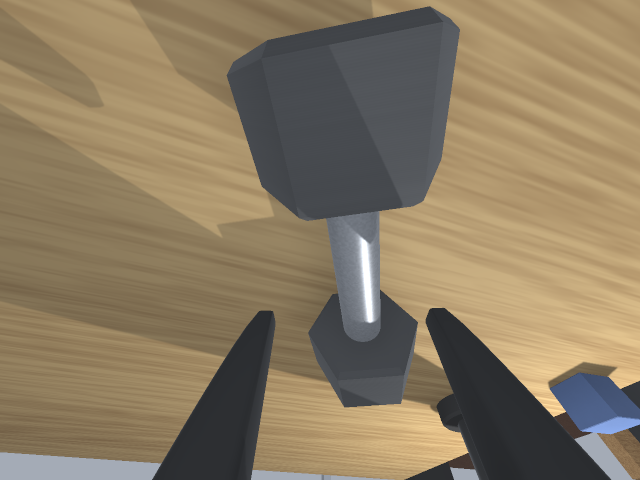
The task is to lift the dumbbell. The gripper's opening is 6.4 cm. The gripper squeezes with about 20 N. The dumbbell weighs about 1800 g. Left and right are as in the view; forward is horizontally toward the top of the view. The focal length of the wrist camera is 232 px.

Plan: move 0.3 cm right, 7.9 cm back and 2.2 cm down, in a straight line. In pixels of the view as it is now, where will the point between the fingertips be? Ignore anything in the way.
(342, 360)

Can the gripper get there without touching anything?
No.

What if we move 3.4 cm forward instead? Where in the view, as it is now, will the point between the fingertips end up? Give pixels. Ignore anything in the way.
(358, 251)

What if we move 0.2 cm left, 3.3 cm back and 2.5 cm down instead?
(337, 316)
